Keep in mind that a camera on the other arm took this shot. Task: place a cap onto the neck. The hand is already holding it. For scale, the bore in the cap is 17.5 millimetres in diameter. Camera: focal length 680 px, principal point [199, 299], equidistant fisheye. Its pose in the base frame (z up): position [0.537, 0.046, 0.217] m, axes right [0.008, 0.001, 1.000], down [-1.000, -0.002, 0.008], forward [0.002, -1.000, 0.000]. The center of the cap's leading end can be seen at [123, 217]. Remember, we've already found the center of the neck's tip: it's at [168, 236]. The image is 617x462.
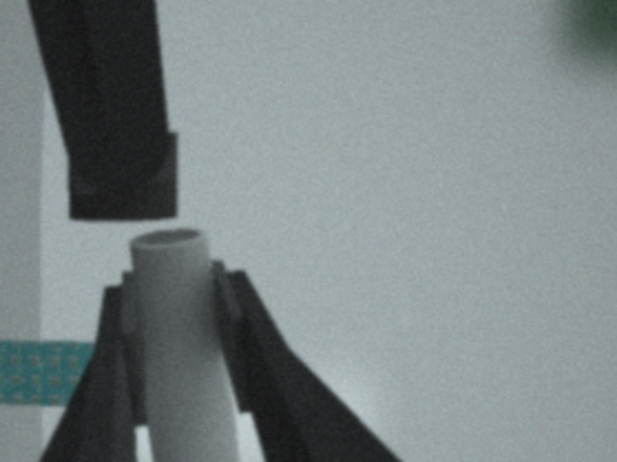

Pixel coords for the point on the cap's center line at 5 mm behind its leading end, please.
[122, 193]

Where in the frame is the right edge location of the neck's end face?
[207, 231]

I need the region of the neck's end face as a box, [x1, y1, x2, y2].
[128, 227, 207, 246]

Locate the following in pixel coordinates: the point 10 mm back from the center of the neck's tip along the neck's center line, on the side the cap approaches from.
[162, 188]

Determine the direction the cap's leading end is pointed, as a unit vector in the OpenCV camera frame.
[0.00, 0.98, 0.21]

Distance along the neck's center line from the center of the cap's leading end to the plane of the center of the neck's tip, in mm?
4.4 mm

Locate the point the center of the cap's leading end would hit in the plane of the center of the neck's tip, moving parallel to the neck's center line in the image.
[125, 237]

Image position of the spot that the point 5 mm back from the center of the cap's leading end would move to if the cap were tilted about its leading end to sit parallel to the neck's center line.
[120, 193]

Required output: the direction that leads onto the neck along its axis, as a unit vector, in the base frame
[-0.95, -0.31, 0.12]

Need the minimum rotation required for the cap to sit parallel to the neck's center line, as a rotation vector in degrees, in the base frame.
[-1, 6, 6]

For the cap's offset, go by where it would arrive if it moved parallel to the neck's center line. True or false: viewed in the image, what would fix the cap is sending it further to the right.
True

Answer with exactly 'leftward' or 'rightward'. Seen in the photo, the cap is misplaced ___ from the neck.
leftward

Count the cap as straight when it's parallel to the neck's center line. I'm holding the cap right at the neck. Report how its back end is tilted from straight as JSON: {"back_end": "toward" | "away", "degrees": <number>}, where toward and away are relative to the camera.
{"back_end": "away", "degrees": 5.0}

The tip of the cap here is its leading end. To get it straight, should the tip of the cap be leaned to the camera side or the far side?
Lean it 5.0° to the far side.

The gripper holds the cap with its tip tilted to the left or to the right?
The tip is tilted to the left.

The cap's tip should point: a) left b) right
b

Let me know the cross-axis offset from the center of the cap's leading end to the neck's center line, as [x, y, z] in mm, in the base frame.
[-0.2, 4.1, 9.1]
